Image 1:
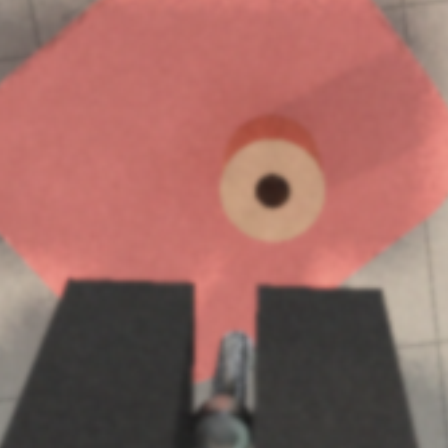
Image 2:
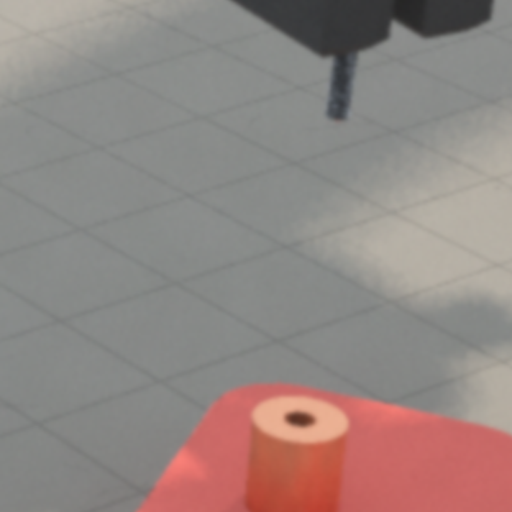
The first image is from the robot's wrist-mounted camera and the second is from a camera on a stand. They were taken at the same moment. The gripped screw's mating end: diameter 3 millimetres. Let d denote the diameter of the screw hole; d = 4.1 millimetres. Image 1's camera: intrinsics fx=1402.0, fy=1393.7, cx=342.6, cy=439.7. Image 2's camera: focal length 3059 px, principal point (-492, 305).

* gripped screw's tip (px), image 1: (236, 345)
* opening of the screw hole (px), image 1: (272, 191)
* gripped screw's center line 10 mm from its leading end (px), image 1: (229, 389)
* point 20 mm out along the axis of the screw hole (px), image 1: (273, 243)
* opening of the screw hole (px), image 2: (300, 419)
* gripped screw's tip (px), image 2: (337, 117)
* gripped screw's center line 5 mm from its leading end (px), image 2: (342, 79)
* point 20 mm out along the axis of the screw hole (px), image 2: (314, 278)
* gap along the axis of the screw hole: 40 mm
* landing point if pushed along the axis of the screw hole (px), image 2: (307, 402)
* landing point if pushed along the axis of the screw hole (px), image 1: (243, 217)
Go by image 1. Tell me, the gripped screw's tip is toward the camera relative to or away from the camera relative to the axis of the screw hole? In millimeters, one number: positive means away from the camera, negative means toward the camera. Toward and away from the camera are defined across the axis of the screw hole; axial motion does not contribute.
+3
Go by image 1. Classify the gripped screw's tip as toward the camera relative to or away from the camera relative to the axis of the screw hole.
away
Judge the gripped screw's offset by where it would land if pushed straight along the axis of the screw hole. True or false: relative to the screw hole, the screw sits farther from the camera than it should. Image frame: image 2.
True
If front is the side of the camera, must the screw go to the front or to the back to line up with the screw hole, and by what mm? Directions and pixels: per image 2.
To the front, 4 mm.
